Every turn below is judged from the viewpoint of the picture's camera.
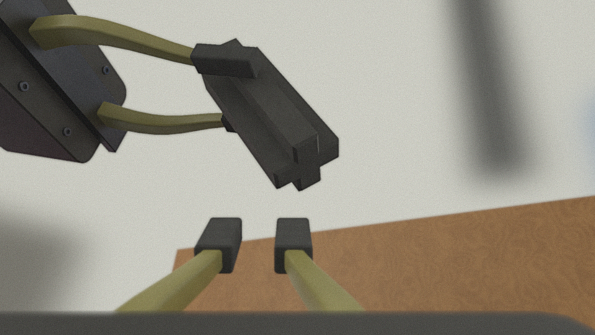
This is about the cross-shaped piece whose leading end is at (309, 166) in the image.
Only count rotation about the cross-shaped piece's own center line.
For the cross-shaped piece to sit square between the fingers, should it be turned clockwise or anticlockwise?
anticlockwise
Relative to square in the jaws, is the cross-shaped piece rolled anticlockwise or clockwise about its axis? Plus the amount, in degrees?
clockwise, 6°
